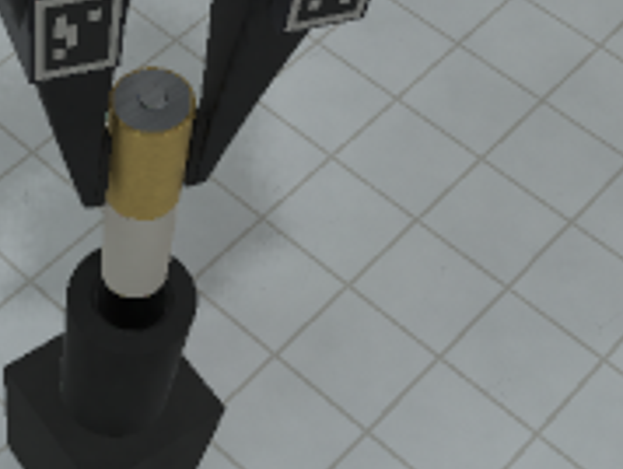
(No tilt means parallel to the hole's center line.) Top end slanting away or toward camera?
toward
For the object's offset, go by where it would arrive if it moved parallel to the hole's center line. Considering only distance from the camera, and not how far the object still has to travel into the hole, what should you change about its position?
Move it closer to the camera
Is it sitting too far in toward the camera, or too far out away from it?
Too far out away from it
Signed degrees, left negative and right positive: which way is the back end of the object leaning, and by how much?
-3°
